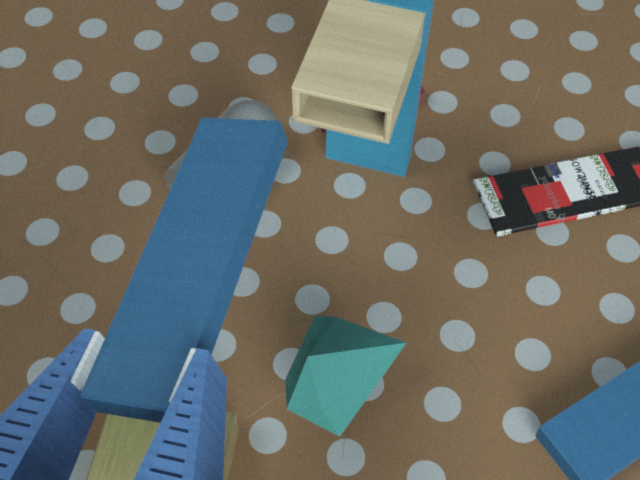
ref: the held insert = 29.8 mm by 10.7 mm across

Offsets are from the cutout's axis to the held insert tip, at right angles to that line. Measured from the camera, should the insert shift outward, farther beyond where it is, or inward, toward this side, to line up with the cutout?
Outward

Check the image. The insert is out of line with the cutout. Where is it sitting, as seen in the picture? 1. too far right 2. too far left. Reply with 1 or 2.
2

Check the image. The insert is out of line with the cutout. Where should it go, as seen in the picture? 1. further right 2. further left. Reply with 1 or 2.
1

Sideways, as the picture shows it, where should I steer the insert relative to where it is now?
Further right

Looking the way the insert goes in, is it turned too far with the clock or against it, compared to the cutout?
Against it

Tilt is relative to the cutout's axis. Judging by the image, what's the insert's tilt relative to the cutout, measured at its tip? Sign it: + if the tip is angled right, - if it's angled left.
-2.2°

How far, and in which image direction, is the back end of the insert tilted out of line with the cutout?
2.2° to the right
